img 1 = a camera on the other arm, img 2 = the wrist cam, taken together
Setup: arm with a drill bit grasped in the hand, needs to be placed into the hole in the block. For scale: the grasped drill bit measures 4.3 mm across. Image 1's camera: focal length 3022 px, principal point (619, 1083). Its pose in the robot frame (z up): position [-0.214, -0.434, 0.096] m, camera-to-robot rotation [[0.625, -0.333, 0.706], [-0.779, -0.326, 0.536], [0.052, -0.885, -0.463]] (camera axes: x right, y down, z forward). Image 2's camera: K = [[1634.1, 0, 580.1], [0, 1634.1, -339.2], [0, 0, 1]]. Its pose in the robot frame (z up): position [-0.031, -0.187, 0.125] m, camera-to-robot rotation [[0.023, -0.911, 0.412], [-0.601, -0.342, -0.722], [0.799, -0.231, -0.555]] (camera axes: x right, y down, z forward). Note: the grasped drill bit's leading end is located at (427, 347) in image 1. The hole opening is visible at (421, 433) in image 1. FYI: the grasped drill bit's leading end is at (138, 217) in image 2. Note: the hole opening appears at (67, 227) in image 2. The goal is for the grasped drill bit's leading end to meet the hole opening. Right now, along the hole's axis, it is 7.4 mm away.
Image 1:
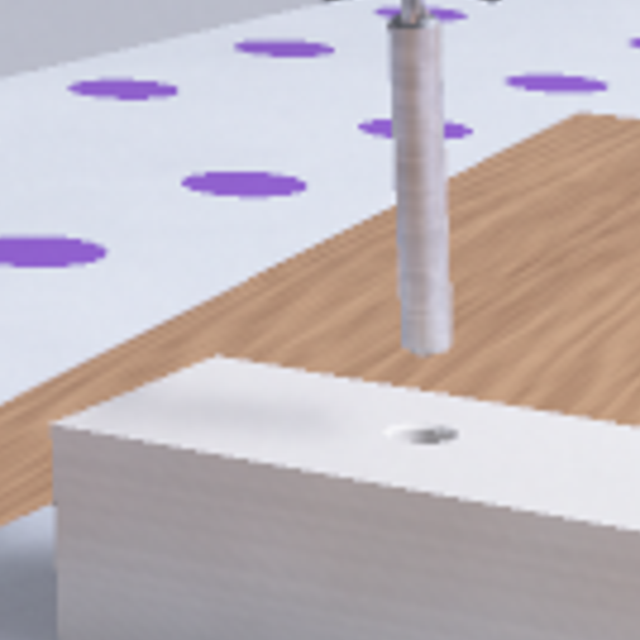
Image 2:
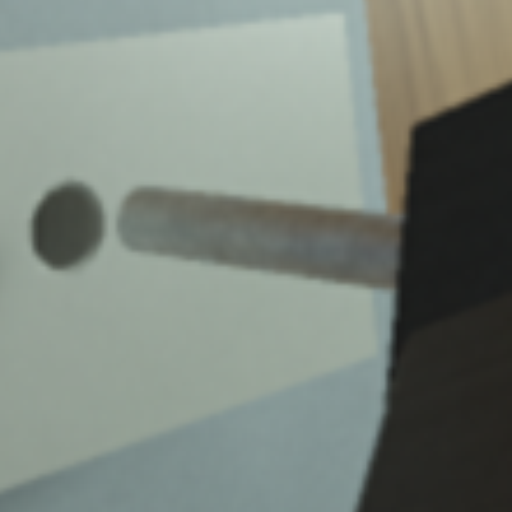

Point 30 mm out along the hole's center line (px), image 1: (428, 74)
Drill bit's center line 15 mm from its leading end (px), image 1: (420, 173)
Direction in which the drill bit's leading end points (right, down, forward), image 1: [0.00, 0.83, 0.56]
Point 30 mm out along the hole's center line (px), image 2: (379, 208)
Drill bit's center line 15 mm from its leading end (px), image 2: (294, 238)
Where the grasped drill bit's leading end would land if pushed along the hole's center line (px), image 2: (70, 222)
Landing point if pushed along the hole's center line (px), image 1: (425, 432)
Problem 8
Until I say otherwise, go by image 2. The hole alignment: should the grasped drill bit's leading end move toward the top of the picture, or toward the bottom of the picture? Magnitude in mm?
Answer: Down, 0.4 mm
